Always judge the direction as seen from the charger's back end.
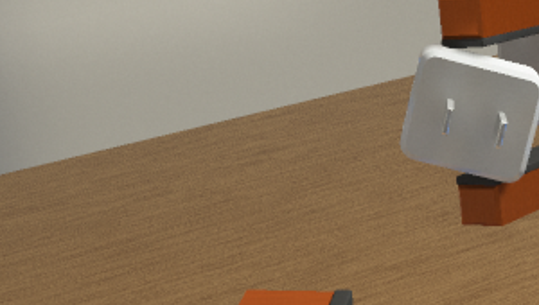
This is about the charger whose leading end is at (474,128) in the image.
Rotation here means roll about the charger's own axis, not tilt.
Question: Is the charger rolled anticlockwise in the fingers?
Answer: Yes

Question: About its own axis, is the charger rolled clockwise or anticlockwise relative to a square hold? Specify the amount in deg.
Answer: Anticlockwise, 20°
